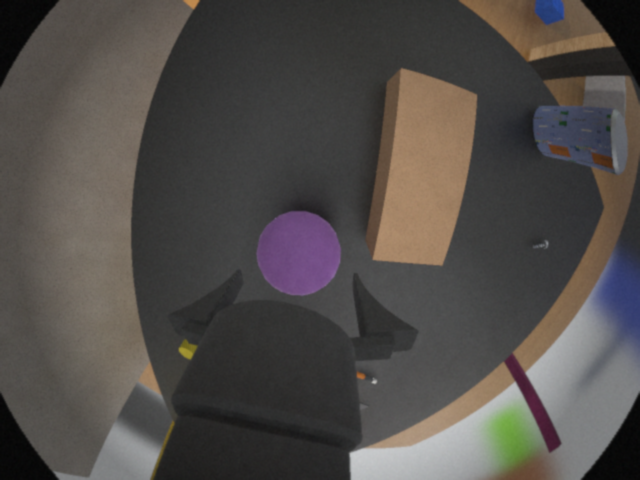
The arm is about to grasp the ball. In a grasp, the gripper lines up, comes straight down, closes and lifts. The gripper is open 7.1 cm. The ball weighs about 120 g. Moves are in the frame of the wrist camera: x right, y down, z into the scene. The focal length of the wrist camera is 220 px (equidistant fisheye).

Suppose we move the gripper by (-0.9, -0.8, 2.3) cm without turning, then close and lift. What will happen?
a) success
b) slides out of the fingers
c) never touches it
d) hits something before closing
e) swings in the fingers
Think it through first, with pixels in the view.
Open fingertips: (241, 260) and (336, 262)
Their height above the table: 6.5 cm
Way in: clear.
The fingers overlap it by 0.6 cm from their tips.
They meet a corner or a slope.
That's too steep for friction to hold.
Answer: b

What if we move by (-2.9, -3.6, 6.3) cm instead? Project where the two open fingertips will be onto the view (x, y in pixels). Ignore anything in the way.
(236, 226) and (310, 227)

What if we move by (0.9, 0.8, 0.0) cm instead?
(256, 288) and (366, 291)

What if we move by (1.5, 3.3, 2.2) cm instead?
(273, 314) and (366, 317)

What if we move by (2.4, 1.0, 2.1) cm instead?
(284, 286) and (380, 287)
